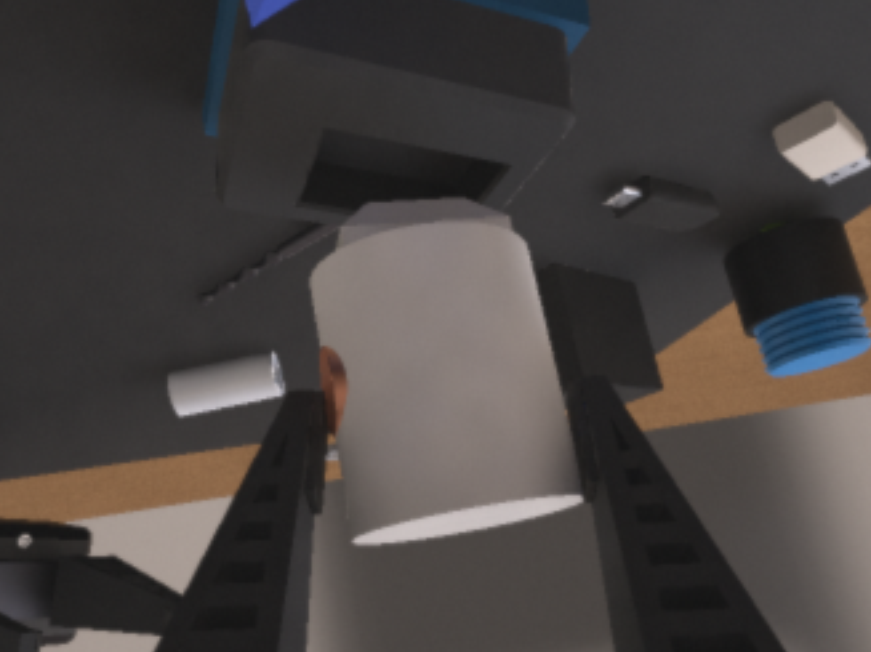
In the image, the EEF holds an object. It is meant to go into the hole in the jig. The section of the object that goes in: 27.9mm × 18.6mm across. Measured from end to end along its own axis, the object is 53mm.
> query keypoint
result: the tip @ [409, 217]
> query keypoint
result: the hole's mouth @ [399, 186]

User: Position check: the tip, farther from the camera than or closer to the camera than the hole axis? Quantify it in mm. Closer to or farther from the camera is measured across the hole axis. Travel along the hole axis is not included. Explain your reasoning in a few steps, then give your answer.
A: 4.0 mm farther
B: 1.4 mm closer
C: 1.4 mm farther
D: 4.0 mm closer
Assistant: Tip at [409, 217], hole at [399, 186]
Gap along the axis ≈ 8.7 mm
Pushed straight in, it lands at [408, 173]
Its miss has a component of 12.9 px closer to the camera
Scale that way ≈ 3.26 px/mm
Offset = 12.9 / 3.26 = 4.0 mm
Answer: D
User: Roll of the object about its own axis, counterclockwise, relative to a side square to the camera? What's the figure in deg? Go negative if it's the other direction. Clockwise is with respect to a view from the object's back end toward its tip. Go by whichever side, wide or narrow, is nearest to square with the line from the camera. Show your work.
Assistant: Across its tip, its midline runs from [362, 220] to [455, 214]
Square to the camera, that would run from [362, 227] to [456, 207]
So it's rolled about 16° clockwise
Answer: -16
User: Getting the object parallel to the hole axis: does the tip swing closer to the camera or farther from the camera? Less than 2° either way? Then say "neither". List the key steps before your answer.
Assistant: If it were straight, the object would be seen about 59° from end-on
It's seen about 62° from end-on
Its back end leans 62 - 59 = 3° farther from the camera, so its tip points closer to the camera
Answer: farther
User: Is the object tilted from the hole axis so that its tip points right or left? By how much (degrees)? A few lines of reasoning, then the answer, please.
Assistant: Tip at [409, 217]
50 mm back along its center line: [466, 501]
If it were straight, that would be at [419, 504]
The difference has a component of 47.0 px right
At about 6.4 px/mm, that's 47.0 / 6.4 = 7.3 mm
Its back end leans asin(7.3 / 50) = 8° that way, so its tip points left
Answer: 8° left
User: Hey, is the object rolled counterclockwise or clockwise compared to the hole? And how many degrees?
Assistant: 9° counterclockwise
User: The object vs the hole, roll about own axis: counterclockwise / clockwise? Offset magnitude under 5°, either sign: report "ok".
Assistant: counterclockwise
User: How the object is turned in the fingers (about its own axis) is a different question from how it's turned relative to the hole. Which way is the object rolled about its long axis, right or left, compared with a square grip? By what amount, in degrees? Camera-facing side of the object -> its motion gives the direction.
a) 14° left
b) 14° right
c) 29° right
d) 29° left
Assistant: b
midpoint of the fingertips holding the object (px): [446, 396]
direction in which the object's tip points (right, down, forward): [-0.18, -0.96, 0.23]
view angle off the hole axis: 57°
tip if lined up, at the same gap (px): [400, 229]
